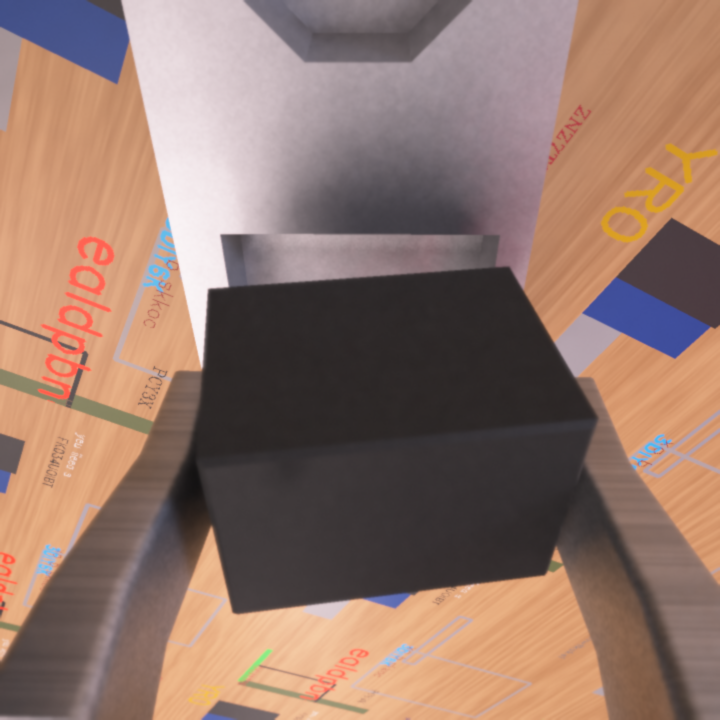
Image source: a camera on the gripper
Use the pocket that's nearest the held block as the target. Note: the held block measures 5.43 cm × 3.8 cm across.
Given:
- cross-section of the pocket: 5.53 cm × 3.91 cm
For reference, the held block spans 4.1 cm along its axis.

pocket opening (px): (359, 314)
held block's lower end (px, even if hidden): (361, 356)
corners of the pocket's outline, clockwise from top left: (219, 233), (500, 235), (477, 382), (243, 379)
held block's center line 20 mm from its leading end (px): (376, 428)
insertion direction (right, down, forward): [0.02, -0.65, 0.76]
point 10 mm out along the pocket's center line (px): (358, 343)
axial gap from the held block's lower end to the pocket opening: 15 mm
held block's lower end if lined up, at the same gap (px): (358, 360)
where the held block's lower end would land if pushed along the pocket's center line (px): (362, 310)

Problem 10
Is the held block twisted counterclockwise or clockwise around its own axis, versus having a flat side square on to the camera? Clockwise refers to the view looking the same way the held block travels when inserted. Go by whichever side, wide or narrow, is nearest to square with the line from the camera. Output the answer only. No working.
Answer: clockwise

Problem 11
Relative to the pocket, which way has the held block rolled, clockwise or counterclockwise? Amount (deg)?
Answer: 1 deg clockwise

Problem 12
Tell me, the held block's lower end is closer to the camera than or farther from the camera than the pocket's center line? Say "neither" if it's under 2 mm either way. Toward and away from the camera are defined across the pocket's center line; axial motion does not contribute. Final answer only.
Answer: neither

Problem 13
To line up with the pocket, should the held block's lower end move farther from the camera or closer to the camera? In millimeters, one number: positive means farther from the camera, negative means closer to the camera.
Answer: 1

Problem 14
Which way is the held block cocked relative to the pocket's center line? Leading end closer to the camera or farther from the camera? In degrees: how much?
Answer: 1 deg farther

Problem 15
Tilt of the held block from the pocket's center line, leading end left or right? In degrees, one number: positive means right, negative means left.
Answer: -9

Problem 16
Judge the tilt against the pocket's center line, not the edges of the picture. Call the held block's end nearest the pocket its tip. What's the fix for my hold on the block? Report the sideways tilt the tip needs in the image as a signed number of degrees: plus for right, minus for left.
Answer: 9°
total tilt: 9 deg
